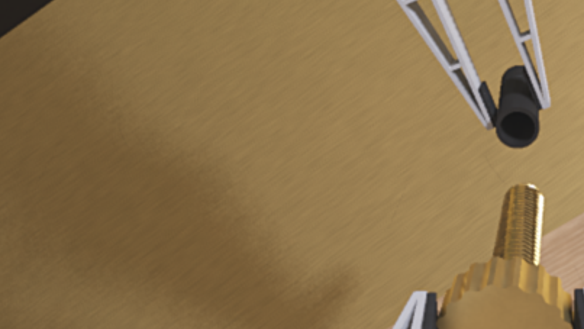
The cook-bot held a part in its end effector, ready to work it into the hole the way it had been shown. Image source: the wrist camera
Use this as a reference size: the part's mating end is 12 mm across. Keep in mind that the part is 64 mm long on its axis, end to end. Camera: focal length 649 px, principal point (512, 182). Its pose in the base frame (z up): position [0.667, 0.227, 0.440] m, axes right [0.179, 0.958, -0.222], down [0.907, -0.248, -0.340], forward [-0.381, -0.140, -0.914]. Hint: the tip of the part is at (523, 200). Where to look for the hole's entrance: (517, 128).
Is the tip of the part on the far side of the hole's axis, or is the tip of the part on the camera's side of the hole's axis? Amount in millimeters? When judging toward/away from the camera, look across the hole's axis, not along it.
Far side, 2 mm
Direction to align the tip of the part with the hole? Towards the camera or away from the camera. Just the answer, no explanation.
Towards
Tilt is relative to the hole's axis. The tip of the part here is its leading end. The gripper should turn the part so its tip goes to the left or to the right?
So the tip goes to the left.
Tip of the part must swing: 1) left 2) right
1
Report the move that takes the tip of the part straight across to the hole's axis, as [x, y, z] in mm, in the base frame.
[-1.6, -2.0, 1.8]
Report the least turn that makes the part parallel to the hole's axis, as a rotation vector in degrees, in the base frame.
[-2, 1, 2]
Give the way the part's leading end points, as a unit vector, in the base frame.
[-0.72, 0.05, -0.69]
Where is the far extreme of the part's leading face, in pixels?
(523, 217)
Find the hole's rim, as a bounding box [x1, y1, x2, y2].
[499, 111, 535, 144]
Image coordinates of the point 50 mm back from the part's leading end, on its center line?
(509, 302)
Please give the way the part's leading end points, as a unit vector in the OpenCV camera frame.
[0.08, -0.43, 0.90]
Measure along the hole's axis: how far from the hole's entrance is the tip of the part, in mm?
54 mm
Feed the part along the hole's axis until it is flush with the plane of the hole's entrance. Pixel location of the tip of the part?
(524, 132)
